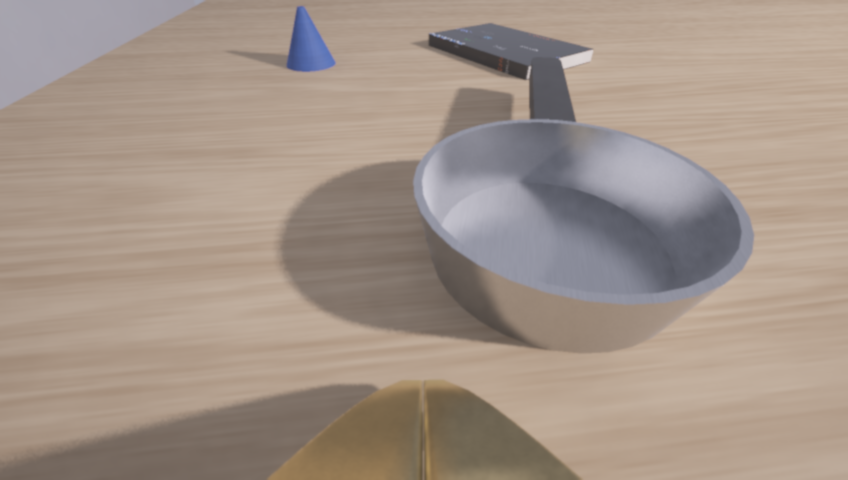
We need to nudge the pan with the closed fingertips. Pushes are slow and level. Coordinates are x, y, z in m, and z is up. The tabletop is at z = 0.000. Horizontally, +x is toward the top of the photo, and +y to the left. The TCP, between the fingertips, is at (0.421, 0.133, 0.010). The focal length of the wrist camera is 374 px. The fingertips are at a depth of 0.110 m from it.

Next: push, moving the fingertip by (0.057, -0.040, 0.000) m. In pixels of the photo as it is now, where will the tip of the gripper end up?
(520, 255)

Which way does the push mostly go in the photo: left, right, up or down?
up

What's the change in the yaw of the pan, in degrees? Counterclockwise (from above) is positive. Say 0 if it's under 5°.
0

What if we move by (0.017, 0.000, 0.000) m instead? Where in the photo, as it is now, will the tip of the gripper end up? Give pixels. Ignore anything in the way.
(423, 337)

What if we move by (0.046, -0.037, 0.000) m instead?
(518, 273)
